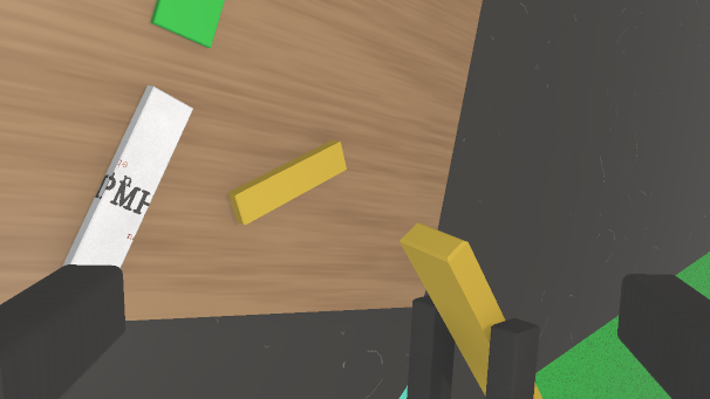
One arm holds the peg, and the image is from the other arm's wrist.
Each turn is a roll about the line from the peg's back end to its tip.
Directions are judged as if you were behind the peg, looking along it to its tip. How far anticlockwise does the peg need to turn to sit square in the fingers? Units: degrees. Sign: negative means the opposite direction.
-7

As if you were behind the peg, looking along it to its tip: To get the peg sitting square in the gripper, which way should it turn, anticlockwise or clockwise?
clockwise
